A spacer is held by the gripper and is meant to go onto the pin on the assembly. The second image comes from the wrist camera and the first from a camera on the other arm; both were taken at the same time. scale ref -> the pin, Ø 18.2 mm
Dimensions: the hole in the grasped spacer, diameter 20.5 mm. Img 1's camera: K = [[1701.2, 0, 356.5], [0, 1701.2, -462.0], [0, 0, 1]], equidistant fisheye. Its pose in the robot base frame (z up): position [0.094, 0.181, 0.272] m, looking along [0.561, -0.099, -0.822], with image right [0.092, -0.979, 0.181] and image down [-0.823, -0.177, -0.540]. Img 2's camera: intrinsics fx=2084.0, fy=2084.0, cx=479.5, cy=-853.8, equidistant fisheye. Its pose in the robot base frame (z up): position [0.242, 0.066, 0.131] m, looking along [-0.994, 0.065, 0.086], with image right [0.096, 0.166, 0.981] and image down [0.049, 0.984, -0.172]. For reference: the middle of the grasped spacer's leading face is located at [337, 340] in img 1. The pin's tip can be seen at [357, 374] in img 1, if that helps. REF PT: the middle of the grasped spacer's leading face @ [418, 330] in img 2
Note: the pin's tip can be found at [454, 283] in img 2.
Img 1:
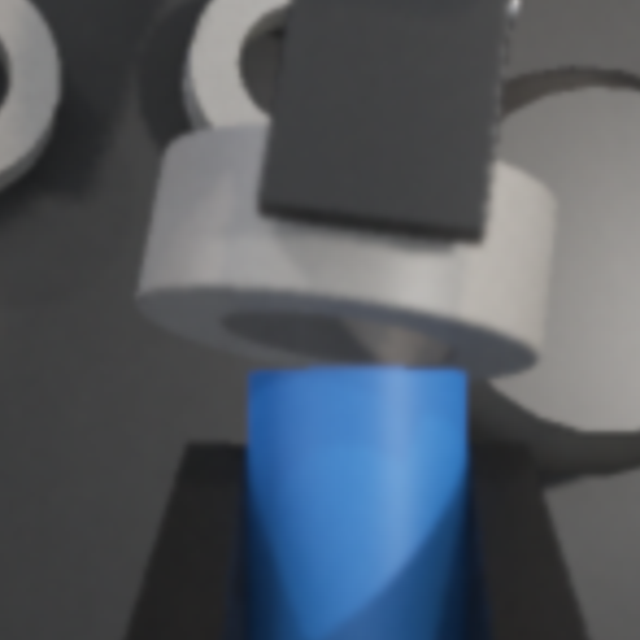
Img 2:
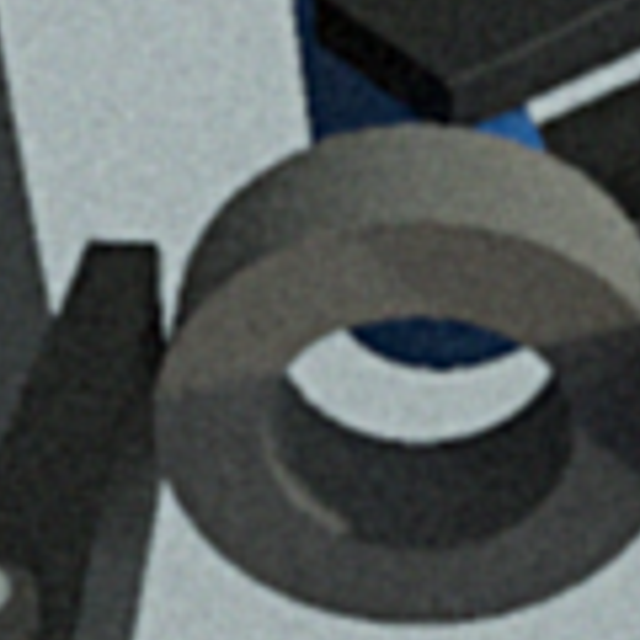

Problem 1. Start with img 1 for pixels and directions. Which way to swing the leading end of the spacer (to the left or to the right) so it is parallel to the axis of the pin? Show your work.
Leading end at [337, 340]
10 mm back along its center line: [353, 232]
If it were straight, that would be at [337, 229]
The difference has a component of 15.6 px to the right
At about 11.4 px/mm, that's 15.6 / 11.4 = 1.4 mm
Its back end leans asin(1.4 / 10) = 8° that way, so its leading end points to the left
So: right
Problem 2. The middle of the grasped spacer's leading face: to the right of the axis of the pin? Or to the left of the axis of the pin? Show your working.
Leading end at [337, 340], pin at [357, 374]
Gap along the axis ≈ 3.2 mm
Pushed straight on, it lands at [337, 376]
Its miss has a component of 19.7 px to the left
Scale that way ≈ 11.8 px/mm
Offset = 19.7 / 11.8 = 1.7 mm
So: left
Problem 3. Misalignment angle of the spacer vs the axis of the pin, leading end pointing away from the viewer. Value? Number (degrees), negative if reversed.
-7
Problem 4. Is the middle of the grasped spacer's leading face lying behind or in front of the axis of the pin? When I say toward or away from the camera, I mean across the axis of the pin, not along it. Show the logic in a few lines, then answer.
Img 1: leading end at [337, 340], pin at [357, 374]
Img 2: leading end at [418, 330], pin at [454, 283]
Let g be the gap along the axis, d the offset away from img 1's camera, and s the offset to the right in img 1
s ≈ -1.7 mm
In img 1 it looks 3.1 mm out along the axis: 1.0 g - 0.05 d = 3.1
In img 2 it looks -3.2 mm across the axis (right is positive): -0.98 d + 0.18 s = -3.2
Solving: g = 3.2 mm, d = 3.0 mm
So: behind
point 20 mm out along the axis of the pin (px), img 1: [357, 148]
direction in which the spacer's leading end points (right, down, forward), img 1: [-0.14, 0.78, -0.61]
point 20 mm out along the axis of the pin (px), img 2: [495, 464]
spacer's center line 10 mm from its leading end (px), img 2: [419, 405]
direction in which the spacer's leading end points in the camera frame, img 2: [-0.03, 0.00, 1.00]
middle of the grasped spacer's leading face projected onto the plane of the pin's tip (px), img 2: [413, 302]
